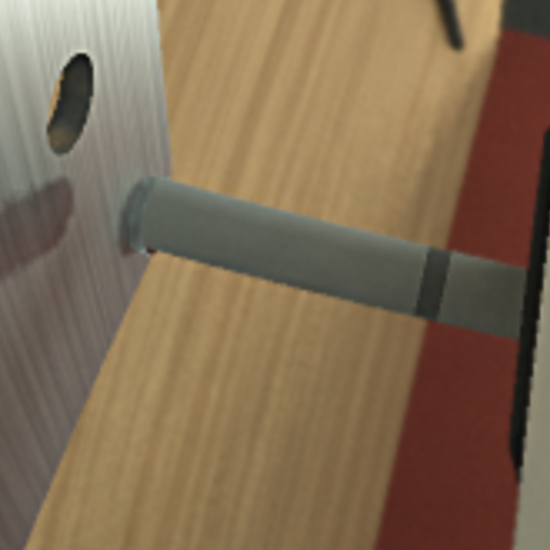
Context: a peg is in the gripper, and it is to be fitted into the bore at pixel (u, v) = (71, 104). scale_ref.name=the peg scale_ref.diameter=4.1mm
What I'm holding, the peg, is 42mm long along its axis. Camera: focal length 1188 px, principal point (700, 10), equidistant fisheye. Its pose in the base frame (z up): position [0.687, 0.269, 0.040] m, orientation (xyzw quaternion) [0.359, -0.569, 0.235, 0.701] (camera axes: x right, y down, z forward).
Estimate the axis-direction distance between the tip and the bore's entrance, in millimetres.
3.8
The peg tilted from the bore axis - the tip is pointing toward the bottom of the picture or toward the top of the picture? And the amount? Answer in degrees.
0.7 degrees down
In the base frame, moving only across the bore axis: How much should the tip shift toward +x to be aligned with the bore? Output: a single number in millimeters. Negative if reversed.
8.1
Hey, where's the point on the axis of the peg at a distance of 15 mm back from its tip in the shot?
(406, 277)
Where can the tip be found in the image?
(153, 212)
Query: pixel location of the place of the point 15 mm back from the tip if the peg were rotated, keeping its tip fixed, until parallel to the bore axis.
(404, 281)
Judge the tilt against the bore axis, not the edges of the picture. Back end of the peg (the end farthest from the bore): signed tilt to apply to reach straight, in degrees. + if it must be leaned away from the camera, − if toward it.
-4.7°
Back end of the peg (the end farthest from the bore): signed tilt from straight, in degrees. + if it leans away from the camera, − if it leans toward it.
4.7°
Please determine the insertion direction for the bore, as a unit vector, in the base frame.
[0.00, 0.00, -1.00]
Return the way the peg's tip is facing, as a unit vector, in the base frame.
[0.06, 0.06, -1.00]
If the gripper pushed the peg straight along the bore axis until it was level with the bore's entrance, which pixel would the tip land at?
(94, 194)
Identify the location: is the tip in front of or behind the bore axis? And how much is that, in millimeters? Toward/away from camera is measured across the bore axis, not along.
6.9 mm behind
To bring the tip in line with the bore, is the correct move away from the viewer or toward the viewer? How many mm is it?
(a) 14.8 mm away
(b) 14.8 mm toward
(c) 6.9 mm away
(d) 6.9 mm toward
d
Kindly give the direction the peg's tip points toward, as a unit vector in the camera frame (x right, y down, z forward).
[-0.95, -0.24, -0.18]
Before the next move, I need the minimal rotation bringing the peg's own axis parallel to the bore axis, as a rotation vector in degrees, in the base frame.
[-3, 3, 0]
